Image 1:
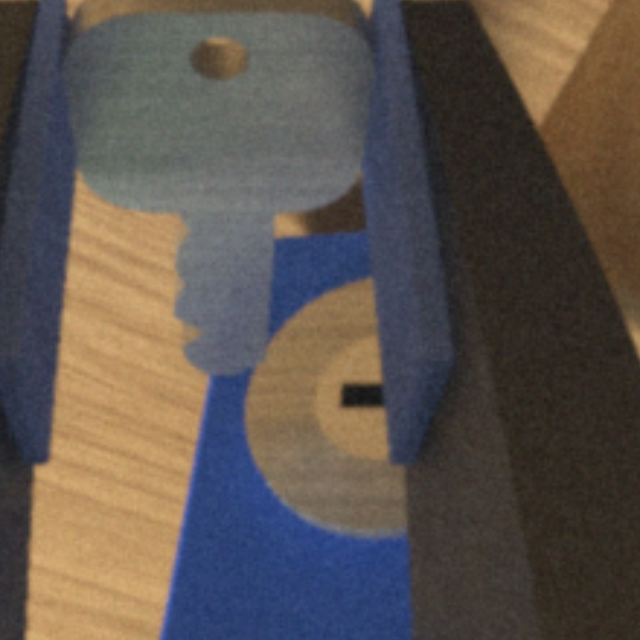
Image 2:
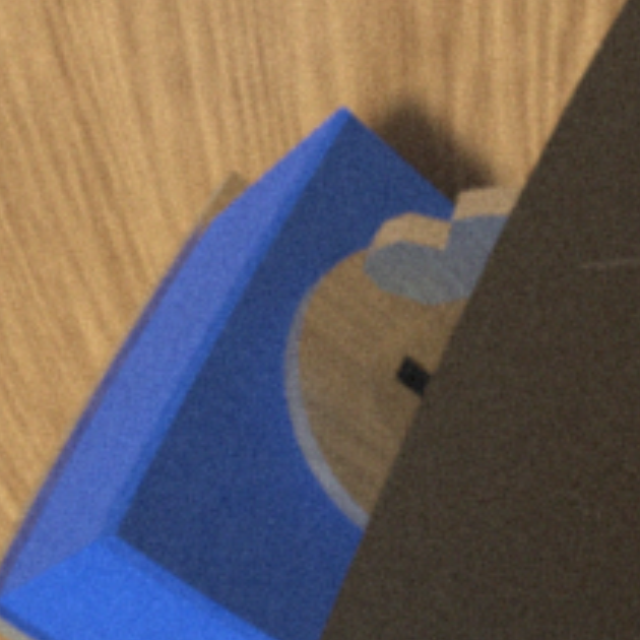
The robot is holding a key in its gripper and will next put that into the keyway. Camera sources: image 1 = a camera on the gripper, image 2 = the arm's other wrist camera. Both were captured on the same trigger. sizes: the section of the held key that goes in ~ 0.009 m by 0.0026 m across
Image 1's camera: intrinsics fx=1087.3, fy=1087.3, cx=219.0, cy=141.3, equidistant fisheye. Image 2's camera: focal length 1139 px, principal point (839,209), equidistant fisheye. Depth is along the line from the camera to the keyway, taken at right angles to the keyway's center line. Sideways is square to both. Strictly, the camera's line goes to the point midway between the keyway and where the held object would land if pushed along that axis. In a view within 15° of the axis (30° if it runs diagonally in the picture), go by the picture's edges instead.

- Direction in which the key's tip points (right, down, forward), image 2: [-0.95, 0.21, 0.24]
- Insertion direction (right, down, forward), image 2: [-0.81, 0.41, 0.43]
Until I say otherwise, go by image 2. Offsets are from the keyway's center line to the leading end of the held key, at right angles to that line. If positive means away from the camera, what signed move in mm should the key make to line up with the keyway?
+8.4 mm
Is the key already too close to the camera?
Yes
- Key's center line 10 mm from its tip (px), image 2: (474,243)
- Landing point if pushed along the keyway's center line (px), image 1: (248,411)
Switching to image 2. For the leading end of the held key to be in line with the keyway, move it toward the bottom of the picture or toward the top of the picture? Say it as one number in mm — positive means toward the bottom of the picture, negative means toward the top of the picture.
+12.3
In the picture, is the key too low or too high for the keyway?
It's too high in the picture.
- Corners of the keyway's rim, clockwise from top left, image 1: (341,382), (429,380), (428,407), (338,409)
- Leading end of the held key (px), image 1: (219,363)
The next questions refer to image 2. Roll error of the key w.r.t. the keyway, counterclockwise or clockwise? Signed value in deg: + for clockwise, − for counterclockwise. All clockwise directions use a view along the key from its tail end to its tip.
-9
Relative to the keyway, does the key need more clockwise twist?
Yes.
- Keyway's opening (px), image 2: (437,395)
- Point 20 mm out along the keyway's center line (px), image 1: (344,293)
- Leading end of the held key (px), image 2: (375,267)
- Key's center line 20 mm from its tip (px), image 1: (219,250)
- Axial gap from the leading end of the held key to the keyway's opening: 10.5 mm
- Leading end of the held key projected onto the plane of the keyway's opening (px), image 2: (310,312)
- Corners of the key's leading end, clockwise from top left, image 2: (370,244), (388,264), (381,289), (362,270)
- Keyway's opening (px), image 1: (384,395)
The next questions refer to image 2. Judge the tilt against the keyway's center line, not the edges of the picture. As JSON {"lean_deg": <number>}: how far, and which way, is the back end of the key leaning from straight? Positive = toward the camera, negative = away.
{"lean_deg": -9}
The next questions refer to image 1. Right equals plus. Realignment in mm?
13.7 mm
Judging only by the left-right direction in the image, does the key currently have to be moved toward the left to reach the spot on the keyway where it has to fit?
No
